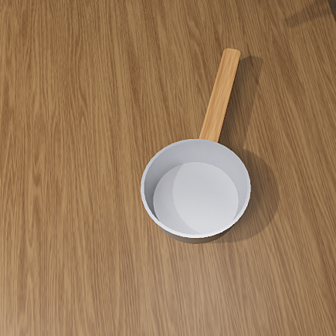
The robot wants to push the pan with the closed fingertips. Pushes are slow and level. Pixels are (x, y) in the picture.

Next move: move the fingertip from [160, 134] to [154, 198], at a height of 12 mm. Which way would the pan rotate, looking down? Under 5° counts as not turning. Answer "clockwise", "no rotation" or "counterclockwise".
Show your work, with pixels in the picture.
In the picture, it goes mostly down.
The center of mass is at [198, 184].
The push's line passes left of the center of mass.
Pushing down, left of the center of mass, turns it counterclockwise.
Answer: counterclockwise
